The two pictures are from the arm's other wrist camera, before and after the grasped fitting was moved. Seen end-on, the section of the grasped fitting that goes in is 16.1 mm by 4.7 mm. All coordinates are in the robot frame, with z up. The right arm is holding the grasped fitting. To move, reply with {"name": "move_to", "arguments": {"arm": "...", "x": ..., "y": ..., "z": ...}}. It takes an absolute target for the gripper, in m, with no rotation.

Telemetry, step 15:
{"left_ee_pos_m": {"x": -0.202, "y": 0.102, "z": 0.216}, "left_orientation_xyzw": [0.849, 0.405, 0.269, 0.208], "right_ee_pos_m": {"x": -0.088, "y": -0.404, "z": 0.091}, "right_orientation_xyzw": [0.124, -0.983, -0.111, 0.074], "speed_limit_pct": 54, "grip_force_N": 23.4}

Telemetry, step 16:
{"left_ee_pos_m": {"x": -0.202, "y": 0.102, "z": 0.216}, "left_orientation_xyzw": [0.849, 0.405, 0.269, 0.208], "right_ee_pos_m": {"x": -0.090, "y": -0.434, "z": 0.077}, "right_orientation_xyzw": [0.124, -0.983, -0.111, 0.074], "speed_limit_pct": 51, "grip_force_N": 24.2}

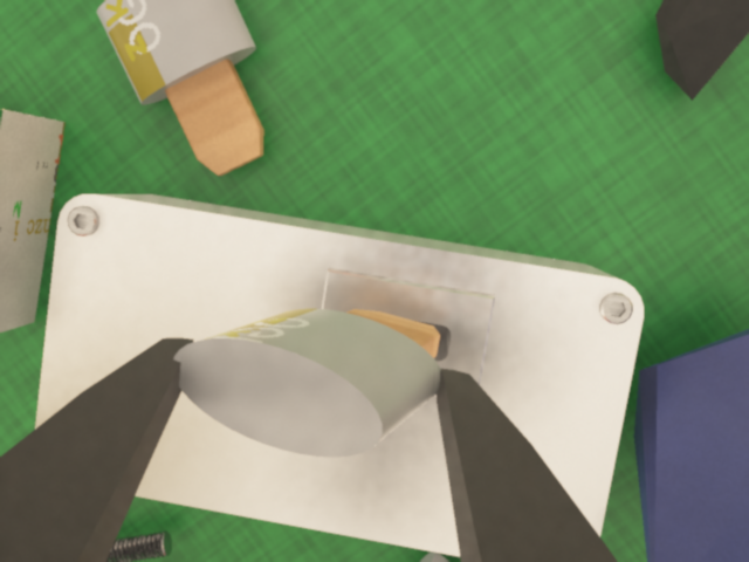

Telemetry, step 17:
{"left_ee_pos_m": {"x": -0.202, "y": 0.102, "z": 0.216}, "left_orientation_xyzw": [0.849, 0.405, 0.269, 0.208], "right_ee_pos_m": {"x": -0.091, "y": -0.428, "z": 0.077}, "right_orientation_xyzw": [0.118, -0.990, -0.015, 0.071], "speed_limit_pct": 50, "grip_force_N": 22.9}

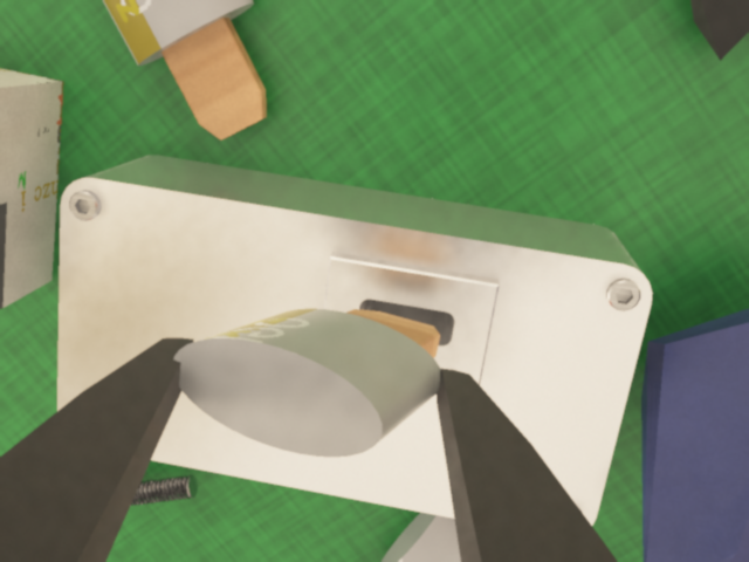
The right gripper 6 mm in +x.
{"name": "move_to", "arguments": {"arm": "right", "x": -0.085, "y": -0.428, "z": 0.077}}
